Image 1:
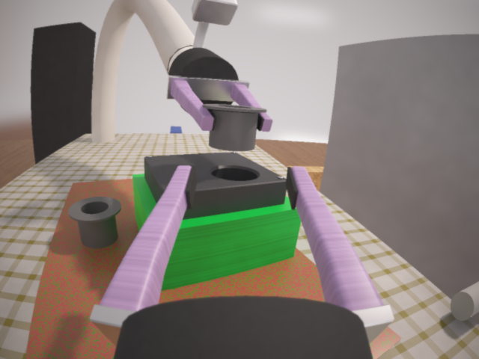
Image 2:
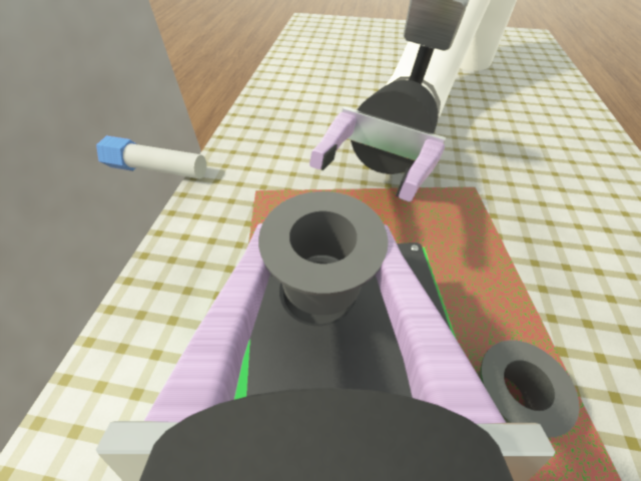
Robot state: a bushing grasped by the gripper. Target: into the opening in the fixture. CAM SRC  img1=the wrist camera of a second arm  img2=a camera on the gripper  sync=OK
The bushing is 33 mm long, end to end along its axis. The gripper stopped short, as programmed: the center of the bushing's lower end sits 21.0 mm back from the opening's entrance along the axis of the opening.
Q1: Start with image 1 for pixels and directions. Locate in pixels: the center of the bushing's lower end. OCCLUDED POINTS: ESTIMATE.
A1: [231, 146]

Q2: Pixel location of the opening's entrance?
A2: [234, 172]

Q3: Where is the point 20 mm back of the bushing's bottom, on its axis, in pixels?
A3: [233, 122]

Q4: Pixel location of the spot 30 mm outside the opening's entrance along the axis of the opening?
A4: [237, 136]

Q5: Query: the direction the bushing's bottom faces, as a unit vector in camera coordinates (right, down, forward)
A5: [-0.08, 0.94, 0.32]

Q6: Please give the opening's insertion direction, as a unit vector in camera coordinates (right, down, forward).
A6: [-0.08, 0.94, 0.32]

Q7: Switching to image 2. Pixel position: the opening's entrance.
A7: [318, 289]

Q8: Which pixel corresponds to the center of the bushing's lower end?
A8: [322, 278]

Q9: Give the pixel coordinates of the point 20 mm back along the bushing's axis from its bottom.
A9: [322, 254]

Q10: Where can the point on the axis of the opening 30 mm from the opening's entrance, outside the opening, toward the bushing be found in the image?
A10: [318, 257]

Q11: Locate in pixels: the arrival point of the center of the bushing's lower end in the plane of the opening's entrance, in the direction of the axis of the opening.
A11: [321, 298]

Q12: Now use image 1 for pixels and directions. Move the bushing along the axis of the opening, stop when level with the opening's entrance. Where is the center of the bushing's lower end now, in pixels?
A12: [229, 170]

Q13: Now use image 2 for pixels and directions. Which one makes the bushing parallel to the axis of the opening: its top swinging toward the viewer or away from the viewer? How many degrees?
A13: 0°

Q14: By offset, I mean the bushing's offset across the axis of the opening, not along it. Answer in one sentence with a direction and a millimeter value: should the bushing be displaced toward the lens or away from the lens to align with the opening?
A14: It should be displaced 5.9 mm away from the lens.

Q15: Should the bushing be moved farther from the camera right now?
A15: Yes
